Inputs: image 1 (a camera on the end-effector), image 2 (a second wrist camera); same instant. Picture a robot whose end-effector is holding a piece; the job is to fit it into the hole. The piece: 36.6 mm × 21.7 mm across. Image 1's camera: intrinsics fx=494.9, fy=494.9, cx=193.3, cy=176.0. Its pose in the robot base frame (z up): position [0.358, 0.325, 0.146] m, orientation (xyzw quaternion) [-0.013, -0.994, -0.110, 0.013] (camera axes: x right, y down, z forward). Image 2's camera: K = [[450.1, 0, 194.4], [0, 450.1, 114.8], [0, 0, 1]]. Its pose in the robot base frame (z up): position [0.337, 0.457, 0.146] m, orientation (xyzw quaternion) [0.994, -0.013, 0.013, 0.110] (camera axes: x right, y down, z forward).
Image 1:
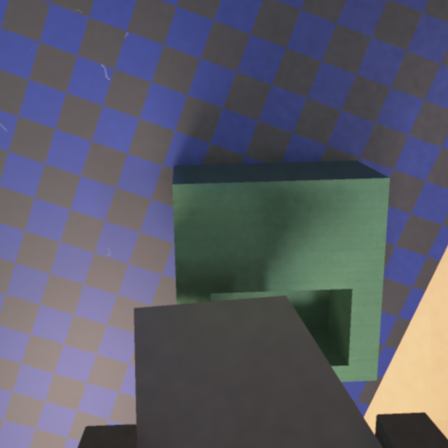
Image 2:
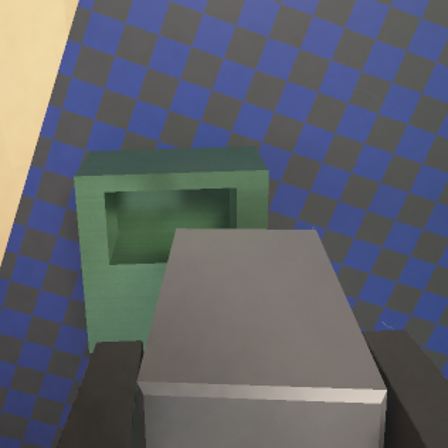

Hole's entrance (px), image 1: (281, 330)
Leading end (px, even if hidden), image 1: (210, 338)
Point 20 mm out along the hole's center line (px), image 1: (298, 375)
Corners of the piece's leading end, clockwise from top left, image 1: (139, 309), (279, 297), (277, 366), (142, 379)
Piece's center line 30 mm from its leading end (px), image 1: (236, 429)
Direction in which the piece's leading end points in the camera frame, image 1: [-0.13, -0.25, 0.96]
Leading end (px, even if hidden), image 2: (245, 264)
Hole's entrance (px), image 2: (171, 226)
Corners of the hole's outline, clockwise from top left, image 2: (104, 192), (236, 187), (236, 260), (109, 265)
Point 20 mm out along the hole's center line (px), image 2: (170, 263)
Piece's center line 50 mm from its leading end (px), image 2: (257, 421)
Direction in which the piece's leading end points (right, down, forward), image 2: [0.07, -0.18, 0.98]
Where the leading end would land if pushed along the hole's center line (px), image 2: (239, 242)
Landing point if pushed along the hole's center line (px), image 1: (208, 314)

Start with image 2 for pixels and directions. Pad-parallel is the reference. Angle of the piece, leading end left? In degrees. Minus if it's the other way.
-6

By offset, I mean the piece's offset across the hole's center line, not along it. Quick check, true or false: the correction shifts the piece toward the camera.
True

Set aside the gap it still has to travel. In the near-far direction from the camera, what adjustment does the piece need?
Move it nearer the camera.

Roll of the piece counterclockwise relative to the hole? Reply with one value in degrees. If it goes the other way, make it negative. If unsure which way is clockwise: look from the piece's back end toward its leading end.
0

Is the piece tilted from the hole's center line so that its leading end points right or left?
Right

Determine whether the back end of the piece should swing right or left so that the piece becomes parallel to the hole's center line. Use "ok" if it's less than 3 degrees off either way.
Right

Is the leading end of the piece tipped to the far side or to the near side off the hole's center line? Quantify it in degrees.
Far side, 3 degrees

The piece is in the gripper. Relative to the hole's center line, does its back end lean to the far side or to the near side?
Near side

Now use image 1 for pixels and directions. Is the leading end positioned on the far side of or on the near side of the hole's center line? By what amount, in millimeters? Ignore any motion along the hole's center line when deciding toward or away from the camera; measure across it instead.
Near side, 10.0 mm

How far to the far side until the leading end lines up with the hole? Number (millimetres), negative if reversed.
10.0
